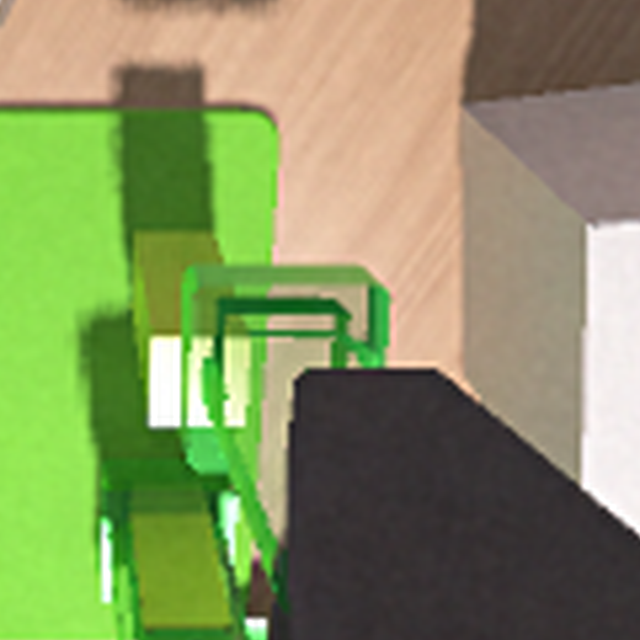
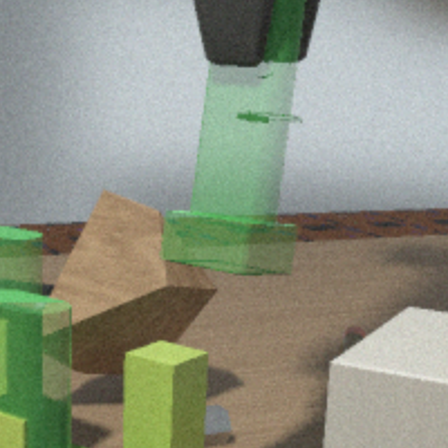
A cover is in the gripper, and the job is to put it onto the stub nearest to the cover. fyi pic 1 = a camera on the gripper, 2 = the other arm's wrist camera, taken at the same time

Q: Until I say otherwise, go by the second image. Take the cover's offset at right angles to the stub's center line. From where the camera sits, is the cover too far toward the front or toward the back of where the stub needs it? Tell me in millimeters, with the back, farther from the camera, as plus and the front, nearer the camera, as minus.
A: +8 mm
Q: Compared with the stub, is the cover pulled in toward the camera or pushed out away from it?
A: Pushed out
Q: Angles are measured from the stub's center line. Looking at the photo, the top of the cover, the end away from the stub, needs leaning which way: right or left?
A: left
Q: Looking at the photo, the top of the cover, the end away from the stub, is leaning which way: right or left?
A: right
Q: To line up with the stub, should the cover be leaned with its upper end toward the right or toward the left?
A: Its upper end should be leaned toward the left.
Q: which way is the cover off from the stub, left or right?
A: right
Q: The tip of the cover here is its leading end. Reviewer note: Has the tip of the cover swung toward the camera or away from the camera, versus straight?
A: The tip has swung 7° toward the camera.
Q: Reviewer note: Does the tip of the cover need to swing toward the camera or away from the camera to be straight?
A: The tip needs to swing 7° away from the camera.
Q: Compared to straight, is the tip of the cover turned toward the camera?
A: Yes
